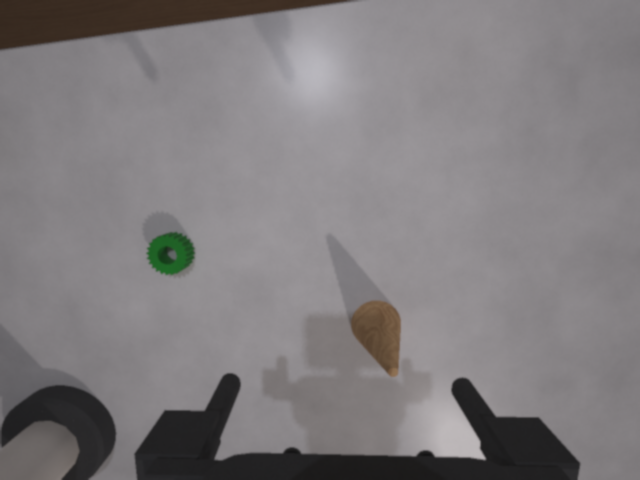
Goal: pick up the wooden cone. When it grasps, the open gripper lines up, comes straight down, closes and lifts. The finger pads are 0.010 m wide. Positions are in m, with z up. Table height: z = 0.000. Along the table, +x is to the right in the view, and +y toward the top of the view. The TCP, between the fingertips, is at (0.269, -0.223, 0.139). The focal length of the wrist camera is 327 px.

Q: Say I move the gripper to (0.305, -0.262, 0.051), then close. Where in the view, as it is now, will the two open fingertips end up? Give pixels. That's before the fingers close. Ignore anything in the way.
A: (326, 355) and (449, 358)

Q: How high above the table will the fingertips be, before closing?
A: 0.051 m

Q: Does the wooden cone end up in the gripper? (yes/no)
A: yes
